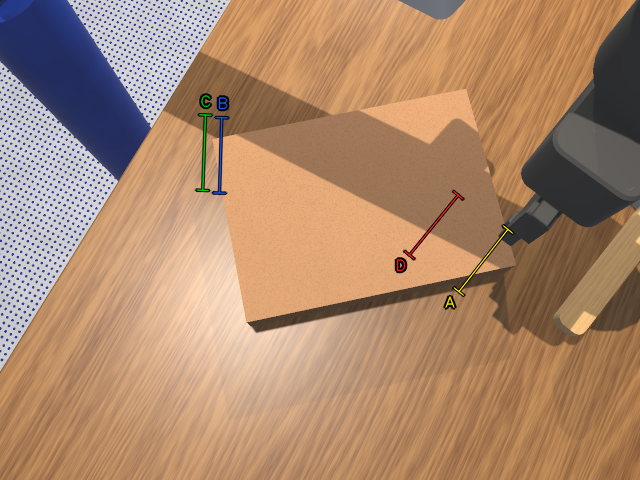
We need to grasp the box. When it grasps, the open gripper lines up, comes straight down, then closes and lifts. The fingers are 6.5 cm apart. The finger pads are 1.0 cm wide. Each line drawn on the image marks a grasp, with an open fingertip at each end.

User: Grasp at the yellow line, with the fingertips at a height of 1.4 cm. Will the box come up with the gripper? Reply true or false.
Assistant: false
